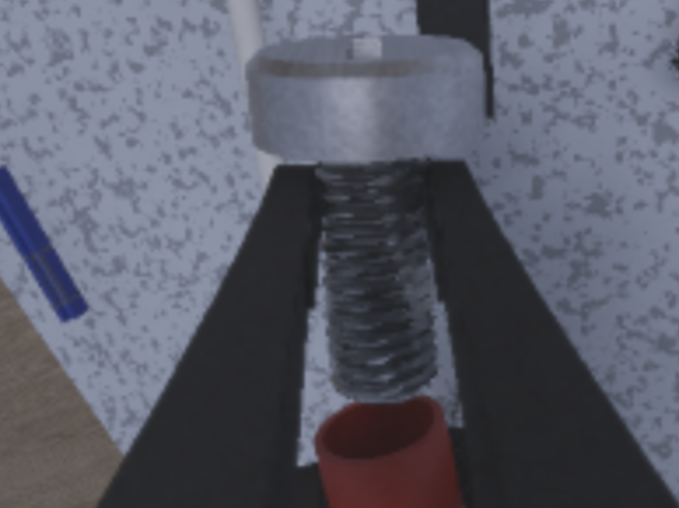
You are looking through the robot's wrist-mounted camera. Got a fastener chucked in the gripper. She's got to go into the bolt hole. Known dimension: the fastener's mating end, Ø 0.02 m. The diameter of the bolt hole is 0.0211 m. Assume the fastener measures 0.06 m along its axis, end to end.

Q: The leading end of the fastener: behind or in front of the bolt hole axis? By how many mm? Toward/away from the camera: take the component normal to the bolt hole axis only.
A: 1.1 mm in front

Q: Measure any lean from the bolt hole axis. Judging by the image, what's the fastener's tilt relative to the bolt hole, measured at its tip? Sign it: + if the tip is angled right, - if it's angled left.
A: -8.3°

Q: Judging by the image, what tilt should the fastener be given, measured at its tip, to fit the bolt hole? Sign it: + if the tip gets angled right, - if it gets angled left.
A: 8.3°

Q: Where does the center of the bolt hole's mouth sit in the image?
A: [378, 426]

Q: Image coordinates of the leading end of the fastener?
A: [385, 379]

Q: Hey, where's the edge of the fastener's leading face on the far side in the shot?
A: [379, 357]

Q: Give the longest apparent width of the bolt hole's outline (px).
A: 115

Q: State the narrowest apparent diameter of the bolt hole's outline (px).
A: 57

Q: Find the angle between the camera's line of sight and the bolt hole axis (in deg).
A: 60.5

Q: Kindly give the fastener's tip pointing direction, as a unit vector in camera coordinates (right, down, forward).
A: [0.02, 0.95, 0.32]

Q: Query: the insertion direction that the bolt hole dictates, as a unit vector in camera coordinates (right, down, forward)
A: [0.16, 0.93, 0.32]

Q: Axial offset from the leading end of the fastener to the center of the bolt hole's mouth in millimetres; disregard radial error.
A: 9.6 mm

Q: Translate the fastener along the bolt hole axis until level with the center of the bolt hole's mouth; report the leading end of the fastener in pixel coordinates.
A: [395, 424]
